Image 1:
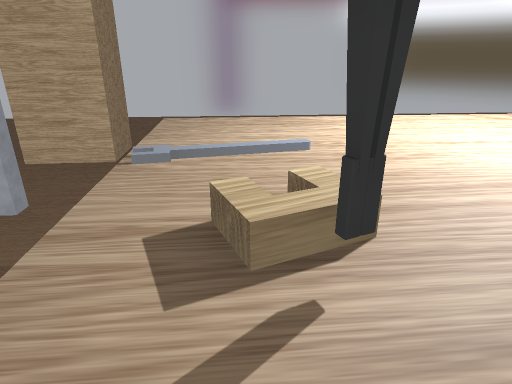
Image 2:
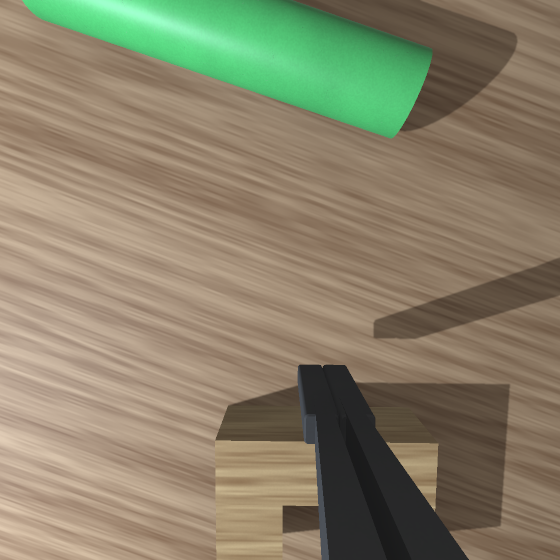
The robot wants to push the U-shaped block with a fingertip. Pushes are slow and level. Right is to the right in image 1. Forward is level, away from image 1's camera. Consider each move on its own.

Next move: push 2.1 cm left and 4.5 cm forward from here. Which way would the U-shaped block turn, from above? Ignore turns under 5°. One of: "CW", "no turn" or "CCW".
no turn

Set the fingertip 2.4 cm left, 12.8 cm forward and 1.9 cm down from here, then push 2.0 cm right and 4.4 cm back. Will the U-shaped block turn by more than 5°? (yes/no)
yes

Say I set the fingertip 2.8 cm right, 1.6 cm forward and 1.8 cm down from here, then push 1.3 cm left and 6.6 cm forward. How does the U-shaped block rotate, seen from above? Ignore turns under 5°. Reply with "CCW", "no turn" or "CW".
CCW
